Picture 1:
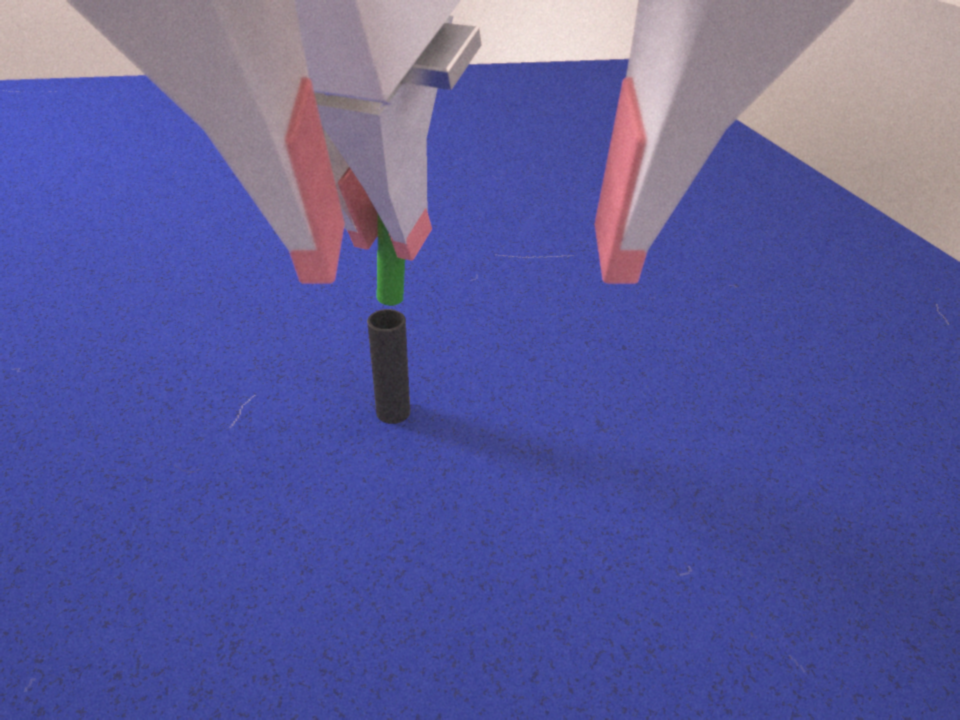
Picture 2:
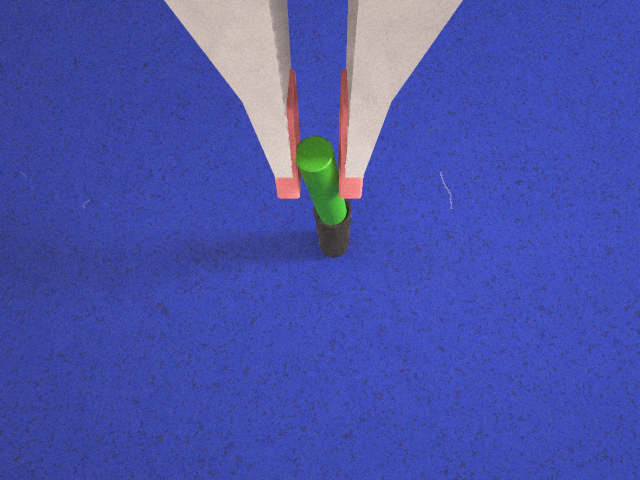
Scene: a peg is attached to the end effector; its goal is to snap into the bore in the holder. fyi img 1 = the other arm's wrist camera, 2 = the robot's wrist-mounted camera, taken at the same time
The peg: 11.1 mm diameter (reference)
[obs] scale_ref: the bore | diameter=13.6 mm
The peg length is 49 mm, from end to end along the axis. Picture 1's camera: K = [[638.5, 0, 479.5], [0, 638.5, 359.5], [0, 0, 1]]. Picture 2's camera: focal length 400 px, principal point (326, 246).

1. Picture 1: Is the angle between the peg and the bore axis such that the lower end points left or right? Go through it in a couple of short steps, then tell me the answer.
Lower end at (390, 298)
20 mm back along its center line: (391, 257)
If it were straight, that would be at (387, 256)
The difference has a component of 4.0 px right
At about 2.55 px/mm, that's 4.0 / 2.55 = 1.6 mm
Its rear end leans asin(1.6 / 20) = 5° that way, so its lower end points left
Final answer: Left
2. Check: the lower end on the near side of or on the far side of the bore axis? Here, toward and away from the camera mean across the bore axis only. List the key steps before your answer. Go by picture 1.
Picture 1: lower end at (390, 298), bore at (386, 319)
Picture 2: lower end at (332, 212), bore at (332, 209)
Let g be the gap along the axis, d the offset away from picture 1's camera, and s the offset to the right in picture 1
s ≈ 2.1 mm
In picture 1 it looks 8.5 mm out along the axis: 0.81 g + 0.58 d = 8.5
In picture 2 it looks -1.1 mm out along the axis: 0.35 g - 0.8 d - 0.48 s = -1.1
Solving: g = 7.9 mm, d = 3.6 mm
Final answer: Far side
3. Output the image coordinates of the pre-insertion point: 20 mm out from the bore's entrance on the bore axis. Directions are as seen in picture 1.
(383, 278)
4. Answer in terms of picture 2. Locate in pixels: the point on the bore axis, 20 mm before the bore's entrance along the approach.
(331, 190)
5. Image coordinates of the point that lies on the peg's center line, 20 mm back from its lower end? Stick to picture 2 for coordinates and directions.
(326, 193)
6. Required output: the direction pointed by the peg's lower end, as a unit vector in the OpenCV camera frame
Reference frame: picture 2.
[0.12, 0.25, 0.96]
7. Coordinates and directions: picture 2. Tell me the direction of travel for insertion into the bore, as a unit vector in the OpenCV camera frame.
[0.03, 0.26, 0.97]
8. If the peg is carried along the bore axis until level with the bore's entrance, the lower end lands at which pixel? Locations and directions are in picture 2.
(332, 218)
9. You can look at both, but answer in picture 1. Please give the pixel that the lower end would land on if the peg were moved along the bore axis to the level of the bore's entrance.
(391, 314)
